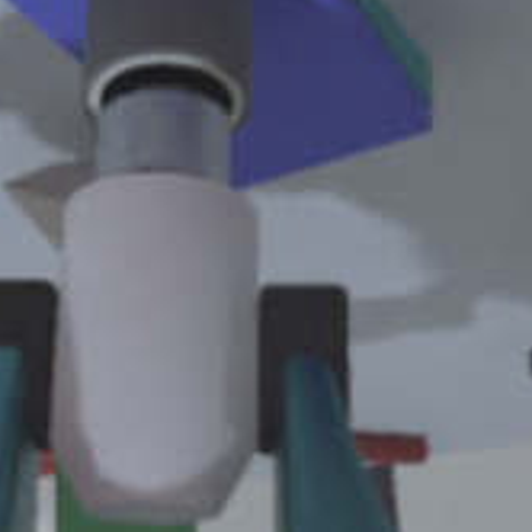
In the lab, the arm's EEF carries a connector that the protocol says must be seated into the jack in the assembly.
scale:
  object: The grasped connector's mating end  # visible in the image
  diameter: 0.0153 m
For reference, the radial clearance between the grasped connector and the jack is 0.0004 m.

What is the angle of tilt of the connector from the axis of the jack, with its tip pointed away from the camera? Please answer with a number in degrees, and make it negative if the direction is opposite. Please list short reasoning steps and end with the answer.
If it were straight, the connector would be seen about 55° from end-on
It's seen about 58° from end-on
Its tail end leans 58 - 55 = 3° away from the camera, so its tip points towards the camera
=> -3

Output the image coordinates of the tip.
x=166, y=109

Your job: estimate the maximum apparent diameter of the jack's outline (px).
135 px

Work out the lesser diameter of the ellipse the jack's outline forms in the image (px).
80 px

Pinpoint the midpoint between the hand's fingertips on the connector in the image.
x=159, y=295

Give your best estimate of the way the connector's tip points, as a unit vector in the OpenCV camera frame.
[0.02, -0.96, 0.29]

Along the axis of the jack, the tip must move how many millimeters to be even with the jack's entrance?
1.4 mm

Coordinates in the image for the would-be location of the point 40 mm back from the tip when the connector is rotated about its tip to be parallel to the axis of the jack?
x=156, y=438

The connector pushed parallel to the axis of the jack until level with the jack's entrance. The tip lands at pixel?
x=166, y=99
